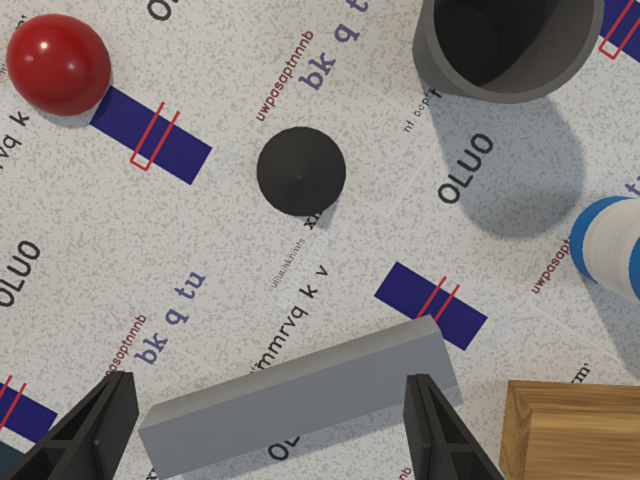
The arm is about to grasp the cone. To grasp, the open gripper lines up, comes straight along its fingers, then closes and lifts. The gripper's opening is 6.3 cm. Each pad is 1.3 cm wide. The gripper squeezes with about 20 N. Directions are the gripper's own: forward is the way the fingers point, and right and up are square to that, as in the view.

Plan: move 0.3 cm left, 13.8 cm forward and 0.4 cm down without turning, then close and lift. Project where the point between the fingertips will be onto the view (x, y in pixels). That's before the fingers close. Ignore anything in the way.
[288, 199]

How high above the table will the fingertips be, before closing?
2.0 cm

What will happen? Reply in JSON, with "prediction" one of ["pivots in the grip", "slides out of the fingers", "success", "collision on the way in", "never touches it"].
{"prediction": "slides out of the fingers"}
